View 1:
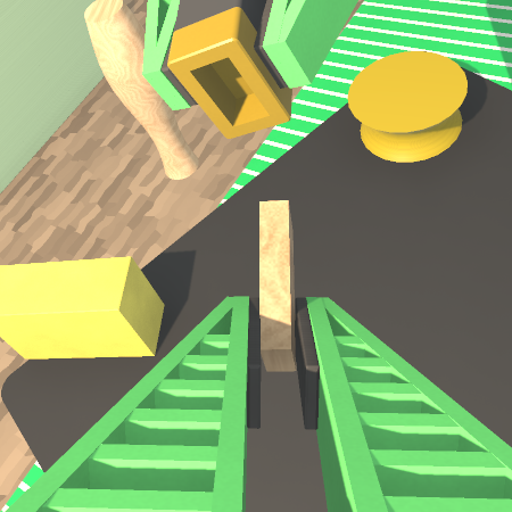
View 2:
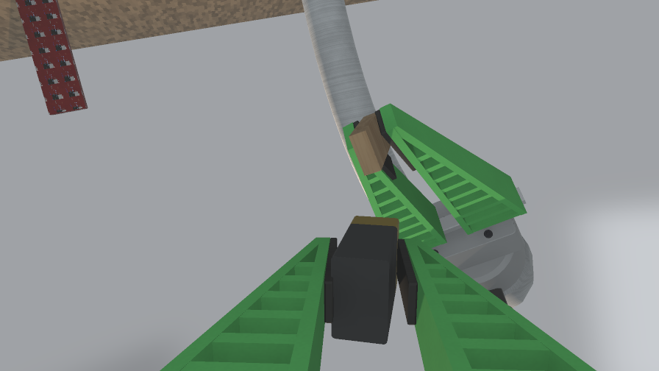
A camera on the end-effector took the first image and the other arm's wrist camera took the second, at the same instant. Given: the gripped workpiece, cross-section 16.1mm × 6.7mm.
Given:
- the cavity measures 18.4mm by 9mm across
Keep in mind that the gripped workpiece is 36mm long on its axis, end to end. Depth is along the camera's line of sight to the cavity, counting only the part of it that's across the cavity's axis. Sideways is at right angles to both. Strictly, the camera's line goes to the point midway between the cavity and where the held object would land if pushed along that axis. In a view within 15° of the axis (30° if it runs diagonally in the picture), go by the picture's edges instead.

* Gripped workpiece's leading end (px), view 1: (276, 217)
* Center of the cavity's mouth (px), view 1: (230, 94)
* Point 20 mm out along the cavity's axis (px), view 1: (221, 169)
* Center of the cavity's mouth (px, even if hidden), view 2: (375, 250)
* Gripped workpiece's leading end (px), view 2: (365, 153)
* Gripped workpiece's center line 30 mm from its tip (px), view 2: (375, 134)
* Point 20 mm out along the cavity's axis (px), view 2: (381, 232)
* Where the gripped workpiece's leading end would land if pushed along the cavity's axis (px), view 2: (361, 157)
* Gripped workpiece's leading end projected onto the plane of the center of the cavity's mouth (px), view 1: (278, 190)
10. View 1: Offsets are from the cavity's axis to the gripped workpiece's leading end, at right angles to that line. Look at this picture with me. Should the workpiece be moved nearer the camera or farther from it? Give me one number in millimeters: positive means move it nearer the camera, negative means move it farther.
+32.4 mm
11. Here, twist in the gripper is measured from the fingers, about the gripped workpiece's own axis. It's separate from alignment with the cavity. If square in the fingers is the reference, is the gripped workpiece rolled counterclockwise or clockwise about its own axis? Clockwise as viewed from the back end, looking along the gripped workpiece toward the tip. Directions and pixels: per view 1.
Counterclockwise
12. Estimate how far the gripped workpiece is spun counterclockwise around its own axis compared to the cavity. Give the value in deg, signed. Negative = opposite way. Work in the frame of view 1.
-21
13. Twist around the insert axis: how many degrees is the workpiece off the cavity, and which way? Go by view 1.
21°, clockwise
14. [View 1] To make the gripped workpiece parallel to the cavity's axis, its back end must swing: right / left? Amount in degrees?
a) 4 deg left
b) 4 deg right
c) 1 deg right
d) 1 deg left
a
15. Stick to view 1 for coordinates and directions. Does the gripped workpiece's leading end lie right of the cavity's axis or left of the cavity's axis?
Right
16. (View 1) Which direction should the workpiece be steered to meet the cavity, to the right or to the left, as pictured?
It should be steered to the left.
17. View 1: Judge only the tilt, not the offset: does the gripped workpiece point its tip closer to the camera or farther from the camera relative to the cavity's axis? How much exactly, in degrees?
Closer, 6 deg
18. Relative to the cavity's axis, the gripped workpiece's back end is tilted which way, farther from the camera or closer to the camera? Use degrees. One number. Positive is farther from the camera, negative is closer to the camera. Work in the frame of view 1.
6
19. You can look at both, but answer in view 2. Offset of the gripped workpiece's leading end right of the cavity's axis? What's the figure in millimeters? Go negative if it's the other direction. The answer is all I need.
-19.0
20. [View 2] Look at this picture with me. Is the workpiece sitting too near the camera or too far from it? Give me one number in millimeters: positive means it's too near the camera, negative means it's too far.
+29.1 mm
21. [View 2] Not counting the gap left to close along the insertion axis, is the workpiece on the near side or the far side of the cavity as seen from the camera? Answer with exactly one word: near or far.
near
